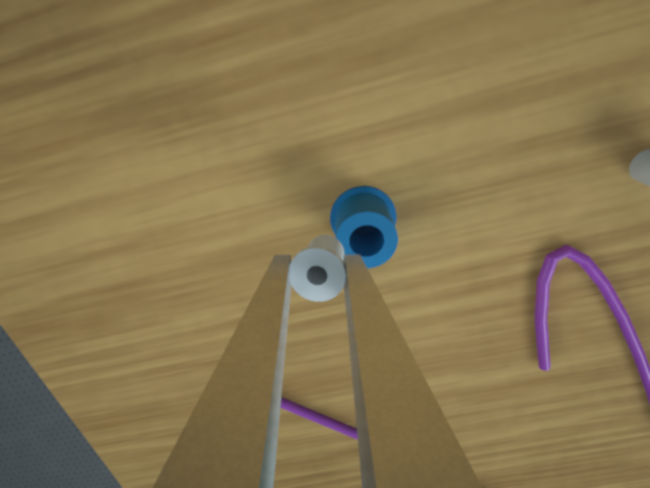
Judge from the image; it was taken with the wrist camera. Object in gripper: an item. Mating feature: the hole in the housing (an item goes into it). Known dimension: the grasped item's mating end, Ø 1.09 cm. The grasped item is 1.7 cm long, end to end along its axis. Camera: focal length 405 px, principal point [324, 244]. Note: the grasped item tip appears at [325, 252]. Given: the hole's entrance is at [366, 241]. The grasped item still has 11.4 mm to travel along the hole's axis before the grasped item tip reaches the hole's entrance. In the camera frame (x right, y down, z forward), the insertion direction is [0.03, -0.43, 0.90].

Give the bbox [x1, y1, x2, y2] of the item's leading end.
[307, 234, 344, 269]
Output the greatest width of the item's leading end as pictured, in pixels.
37 px
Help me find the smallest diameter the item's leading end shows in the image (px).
34 px
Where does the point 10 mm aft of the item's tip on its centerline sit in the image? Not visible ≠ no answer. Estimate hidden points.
[320, 265]
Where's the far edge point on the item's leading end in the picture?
[326, 269]
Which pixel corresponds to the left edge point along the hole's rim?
[349, 242]
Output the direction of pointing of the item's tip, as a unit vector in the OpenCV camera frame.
[0.13, -0.33, 0.93]
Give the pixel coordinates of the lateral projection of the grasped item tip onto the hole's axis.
[369, 257]
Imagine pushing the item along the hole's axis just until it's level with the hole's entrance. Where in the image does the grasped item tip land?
[326, 236]
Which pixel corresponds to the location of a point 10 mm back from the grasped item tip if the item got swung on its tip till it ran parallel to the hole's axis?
[324, 269]
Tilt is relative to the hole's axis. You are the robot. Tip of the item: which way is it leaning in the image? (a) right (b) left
a
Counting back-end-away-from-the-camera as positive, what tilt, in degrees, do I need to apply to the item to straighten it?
7 degrees
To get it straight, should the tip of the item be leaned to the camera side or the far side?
Lean it 7° to the camera side.
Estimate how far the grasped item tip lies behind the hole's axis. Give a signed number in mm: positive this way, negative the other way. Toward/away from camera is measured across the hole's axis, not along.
-2.5
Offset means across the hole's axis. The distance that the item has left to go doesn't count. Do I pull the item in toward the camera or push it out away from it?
Push it out away from the camera, 2.5 mm.
